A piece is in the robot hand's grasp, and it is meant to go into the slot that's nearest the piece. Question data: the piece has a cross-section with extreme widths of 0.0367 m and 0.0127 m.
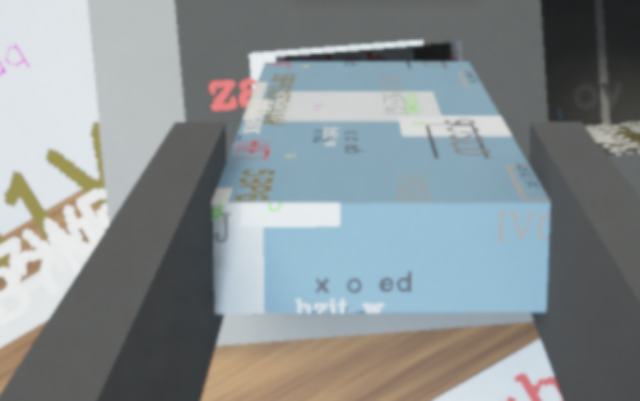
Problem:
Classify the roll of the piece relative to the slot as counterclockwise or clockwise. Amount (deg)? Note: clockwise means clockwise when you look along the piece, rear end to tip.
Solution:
4.4 deg clockwise
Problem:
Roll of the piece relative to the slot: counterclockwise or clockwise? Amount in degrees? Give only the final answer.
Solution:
4.4 deg clockwise
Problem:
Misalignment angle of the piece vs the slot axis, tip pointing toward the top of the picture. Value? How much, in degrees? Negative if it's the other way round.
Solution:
+7.2
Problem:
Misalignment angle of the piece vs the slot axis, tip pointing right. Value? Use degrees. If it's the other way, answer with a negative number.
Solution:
-0.5
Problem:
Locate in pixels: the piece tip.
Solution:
x=366, y=95
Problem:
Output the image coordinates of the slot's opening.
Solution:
x=370, y=82
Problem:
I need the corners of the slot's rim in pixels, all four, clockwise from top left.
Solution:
x=275, y=55, x=460, y=41, x=465, y=108, x=280, y=123
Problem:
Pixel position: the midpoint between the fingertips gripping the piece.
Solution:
x=377, y=208
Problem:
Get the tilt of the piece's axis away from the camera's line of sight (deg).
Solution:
12.9
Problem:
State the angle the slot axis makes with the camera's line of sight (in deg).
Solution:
5.0
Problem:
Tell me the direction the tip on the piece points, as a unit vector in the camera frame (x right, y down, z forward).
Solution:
[-0.01, -0.20, 0.98]
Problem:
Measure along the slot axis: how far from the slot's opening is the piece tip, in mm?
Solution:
Can't tell exactly from nearly end-on: roughly 17 to 40 mm. A look from the side would settle it.
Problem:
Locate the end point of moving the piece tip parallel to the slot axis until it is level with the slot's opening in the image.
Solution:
x=365, y=84
